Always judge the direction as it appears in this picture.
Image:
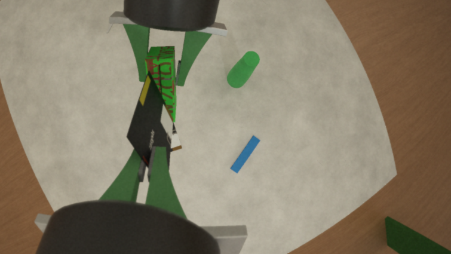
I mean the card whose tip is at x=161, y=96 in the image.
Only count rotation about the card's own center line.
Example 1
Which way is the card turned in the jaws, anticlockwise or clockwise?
Anticlockwise

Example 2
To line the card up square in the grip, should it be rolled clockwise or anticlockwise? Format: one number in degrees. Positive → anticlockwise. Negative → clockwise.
-19.6
